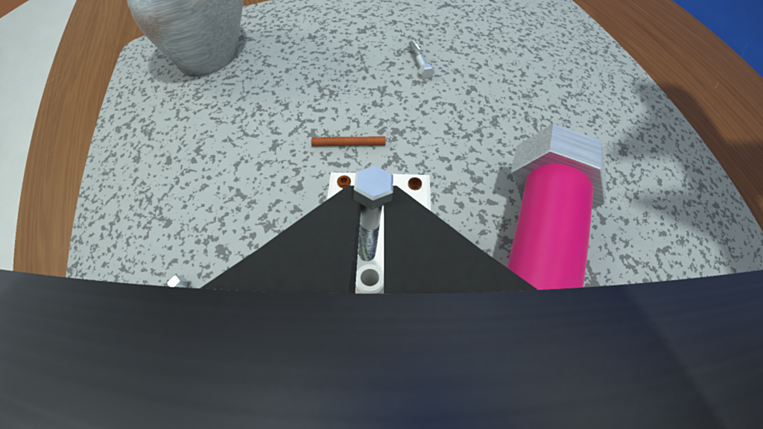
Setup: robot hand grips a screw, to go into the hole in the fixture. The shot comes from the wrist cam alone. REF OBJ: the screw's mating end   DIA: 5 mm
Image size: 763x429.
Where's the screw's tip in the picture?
[366, 253]
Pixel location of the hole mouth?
[369, 277]
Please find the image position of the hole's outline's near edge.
[370, 286]
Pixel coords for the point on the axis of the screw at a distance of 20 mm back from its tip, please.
[370, 214]
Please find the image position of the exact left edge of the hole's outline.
[360, 278]
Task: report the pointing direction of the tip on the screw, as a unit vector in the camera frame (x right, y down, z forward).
[-0.08, 0.53, 0.85]
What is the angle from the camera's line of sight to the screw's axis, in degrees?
26.9
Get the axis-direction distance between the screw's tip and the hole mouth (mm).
14.4
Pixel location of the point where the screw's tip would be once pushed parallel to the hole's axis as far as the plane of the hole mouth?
[368, 274]
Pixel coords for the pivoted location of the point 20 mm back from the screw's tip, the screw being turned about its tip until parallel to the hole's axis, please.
[363, 214]
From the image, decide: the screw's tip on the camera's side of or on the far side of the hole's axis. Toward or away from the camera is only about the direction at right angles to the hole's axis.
Far side
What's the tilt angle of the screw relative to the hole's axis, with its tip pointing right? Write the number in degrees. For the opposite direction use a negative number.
-4.6
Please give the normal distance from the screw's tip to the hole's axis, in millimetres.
0.9
